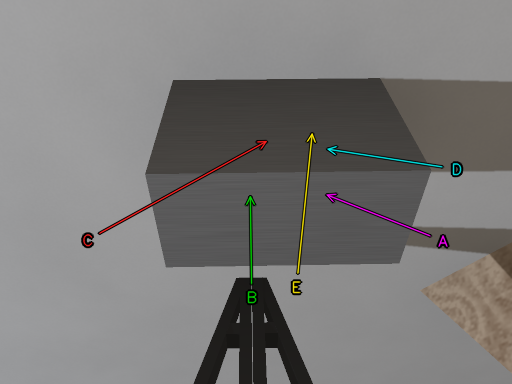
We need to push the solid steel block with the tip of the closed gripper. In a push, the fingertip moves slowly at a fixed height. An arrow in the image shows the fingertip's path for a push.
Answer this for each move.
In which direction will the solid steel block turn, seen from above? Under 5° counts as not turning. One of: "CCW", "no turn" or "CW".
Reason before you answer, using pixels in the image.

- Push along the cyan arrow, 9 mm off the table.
Center of mass: [279, 166]
Path: [442, 166] to [328, 149]
The line of the push goes through the center of mass.
That leaves almost no lever to turn it.
Answer: no turn
